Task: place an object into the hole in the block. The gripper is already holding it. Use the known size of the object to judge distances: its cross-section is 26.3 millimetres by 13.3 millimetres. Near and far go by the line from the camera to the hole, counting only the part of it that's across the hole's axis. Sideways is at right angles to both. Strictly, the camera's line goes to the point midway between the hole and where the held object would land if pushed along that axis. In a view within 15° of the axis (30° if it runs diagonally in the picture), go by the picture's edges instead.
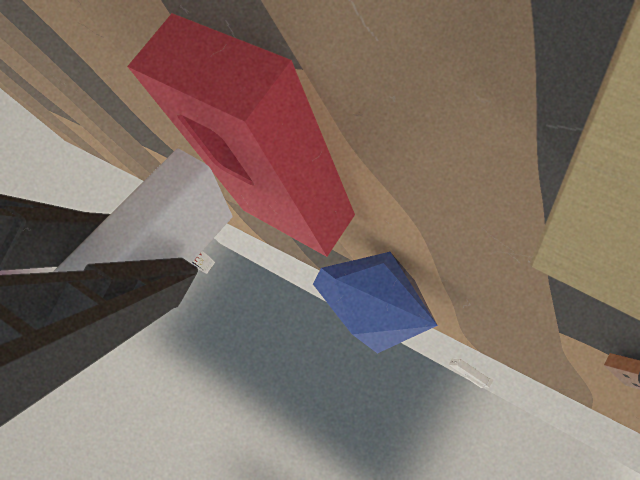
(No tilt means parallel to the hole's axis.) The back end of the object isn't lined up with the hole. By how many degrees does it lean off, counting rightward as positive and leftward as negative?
-6.2°
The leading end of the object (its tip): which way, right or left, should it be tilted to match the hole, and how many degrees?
Left, 6.2°
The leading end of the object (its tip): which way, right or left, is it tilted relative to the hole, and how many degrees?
Right, 6.2°
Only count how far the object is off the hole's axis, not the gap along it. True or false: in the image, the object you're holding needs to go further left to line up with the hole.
True
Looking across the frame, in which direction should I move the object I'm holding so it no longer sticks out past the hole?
To the left.
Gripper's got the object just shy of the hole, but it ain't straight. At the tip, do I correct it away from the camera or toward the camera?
Toward
